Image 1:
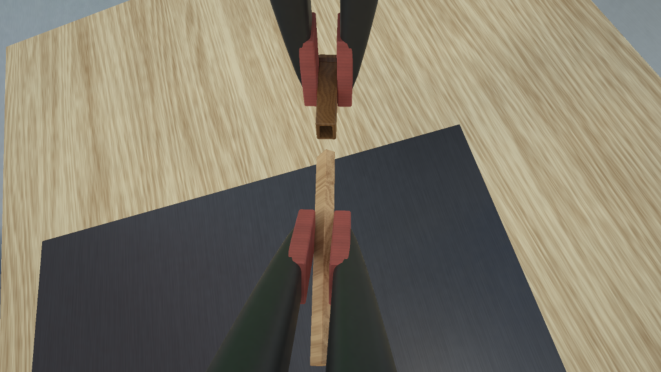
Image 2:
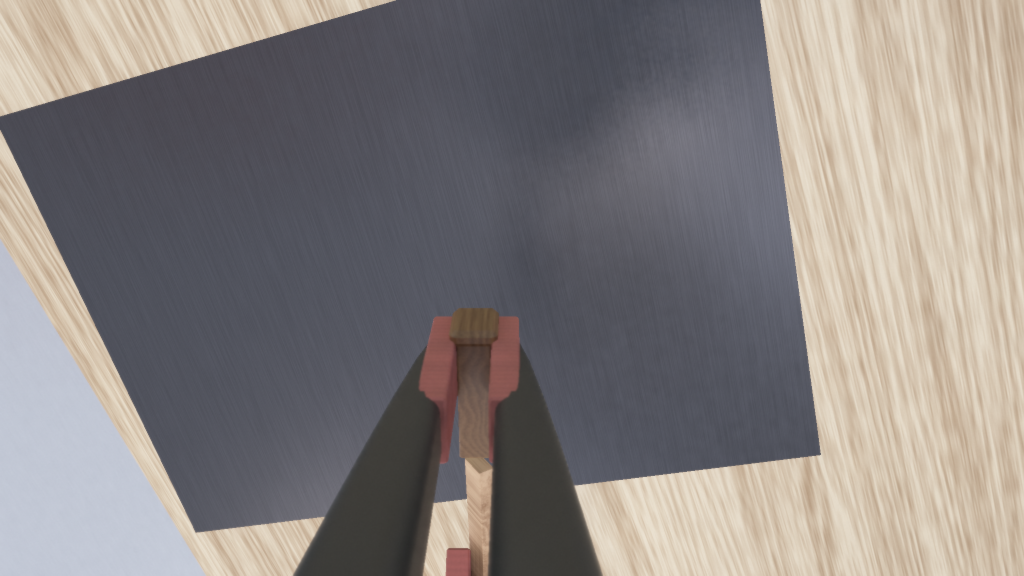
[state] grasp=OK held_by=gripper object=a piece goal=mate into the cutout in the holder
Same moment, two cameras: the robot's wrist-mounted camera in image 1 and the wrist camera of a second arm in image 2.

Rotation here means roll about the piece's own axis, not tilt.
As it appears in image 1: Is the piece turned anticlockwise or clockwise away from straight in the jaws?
Clockwise
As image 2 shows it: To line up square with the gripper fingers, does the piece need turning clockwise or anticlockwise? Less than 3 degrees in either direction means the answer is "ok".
Clockwise
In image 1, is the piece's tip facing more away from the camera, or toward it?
Away
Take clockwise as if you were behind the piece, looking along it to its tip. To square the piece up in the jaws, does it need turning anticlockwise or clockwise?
Anticlockwise
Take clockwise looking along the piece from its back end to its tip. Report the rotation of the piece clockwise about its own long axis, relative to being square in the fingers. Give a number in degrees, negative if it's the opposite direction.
31
